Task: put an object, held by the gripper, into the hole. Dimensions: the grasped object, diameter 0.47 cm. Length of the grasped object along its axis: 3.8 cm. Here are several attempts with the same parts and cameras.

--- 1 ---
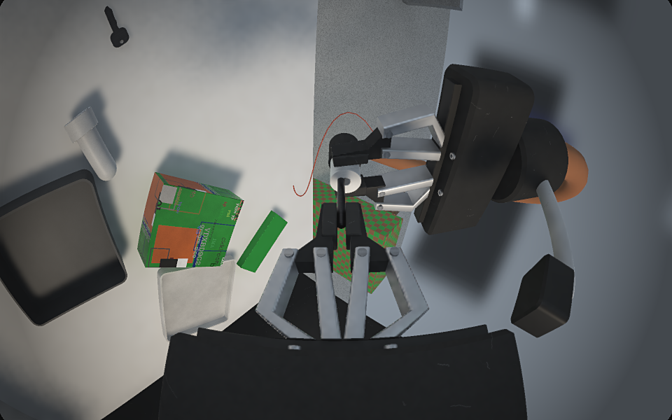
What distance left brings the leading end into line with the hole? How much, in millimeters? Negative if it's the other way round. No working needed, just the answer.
-2.8
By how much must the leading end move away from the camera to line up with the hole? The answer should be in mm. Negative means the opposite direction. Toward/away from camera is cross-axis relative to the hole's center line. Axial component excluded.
2.3
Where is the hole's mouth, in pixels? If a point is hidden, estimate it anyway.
(345, 182)
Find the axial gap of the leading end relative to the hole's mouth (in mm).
0.2

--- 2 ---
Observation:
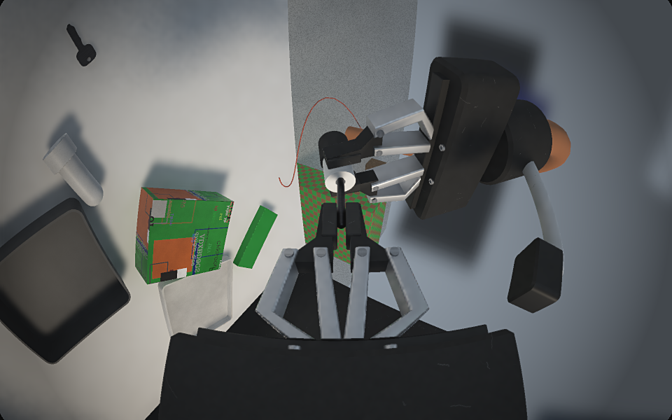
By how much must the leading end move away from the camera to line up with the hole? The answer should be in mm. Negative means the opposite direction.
4.5
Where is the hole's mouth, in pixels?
(340, 182)
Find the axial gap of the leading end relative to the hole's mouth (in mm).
1.6

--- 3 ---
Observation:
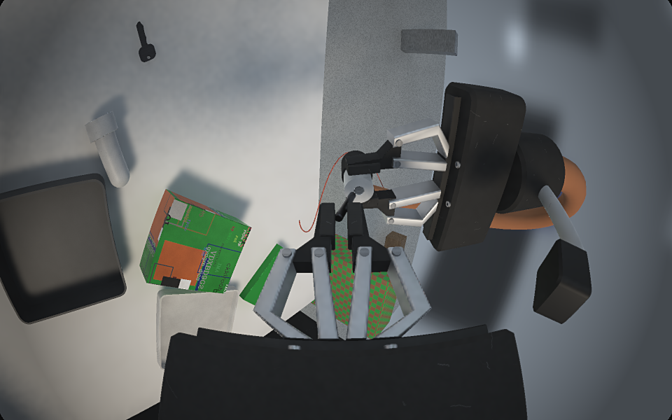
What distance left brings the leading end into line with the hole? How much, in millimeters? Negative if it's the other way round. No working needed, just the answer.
-4.5
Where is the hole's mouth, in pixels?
(359, 190)
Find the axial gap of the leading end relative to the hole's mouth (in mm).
4.2

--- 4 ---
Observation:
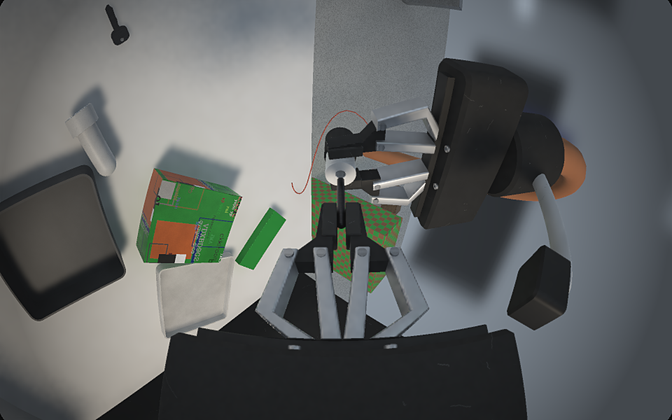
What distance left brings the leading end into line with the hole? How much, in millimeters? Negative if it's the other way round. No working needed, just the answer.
0.0
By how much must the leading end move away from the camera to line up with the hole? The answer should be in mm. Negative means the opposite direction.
0.0
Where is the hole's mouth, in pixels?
(340, 174)
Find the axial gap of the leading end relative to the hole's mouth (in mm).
4.8

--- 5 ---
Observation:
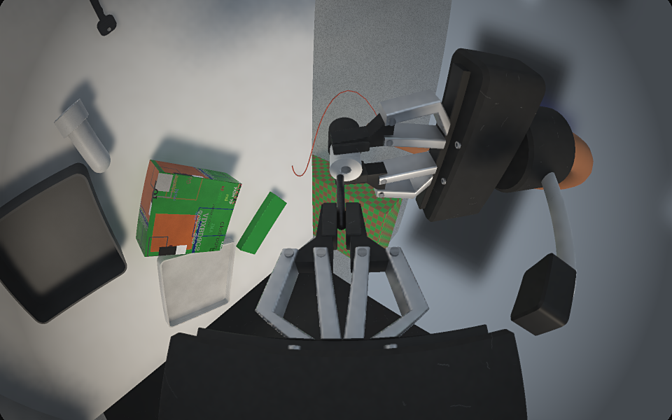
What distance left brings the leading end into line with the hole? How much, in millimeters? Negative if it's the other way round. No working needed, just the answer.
-3.6
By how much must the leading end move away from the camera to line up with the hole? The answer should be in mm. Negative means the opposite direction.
-4.2
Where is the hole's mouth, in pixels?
(345, 170)
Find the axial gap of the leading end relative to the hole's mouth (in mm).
0.9

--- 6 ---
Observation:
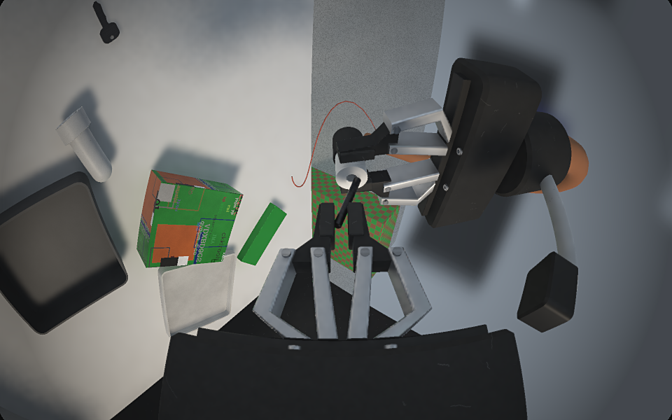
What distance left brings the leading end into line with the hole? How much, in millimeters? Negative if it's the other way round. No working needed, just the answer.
3.7
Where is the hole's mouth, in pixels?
(351, 178)
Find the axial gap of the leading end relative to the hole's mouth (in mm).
0.8

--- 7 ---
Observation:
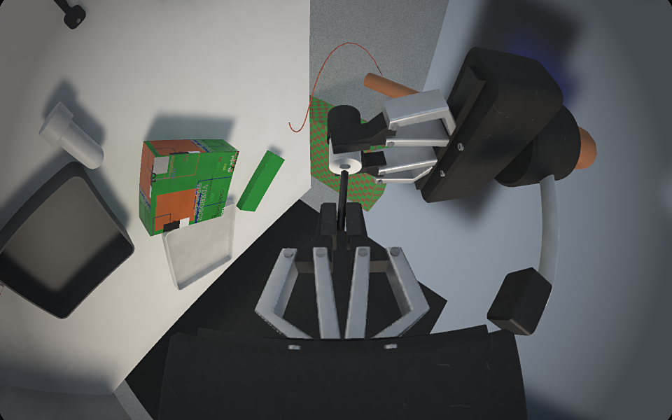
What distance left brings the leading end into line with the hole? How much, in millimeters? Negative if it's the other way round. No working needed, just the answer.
-0.4
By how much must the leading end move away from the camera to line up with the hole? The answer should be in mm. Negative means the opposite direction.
-0.4
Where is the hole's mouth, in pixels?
(345, 167)
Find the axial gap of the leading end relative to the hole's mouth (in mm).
3.0

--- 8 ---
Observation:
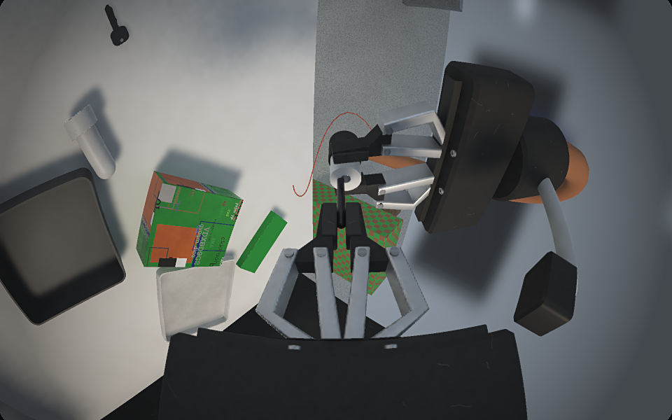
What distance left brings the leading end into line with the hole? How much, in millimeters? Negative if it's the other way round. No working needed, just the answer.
-3.1
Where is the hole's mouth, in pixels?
(345, 179)
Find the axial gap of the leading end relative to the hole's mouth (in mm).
0.2
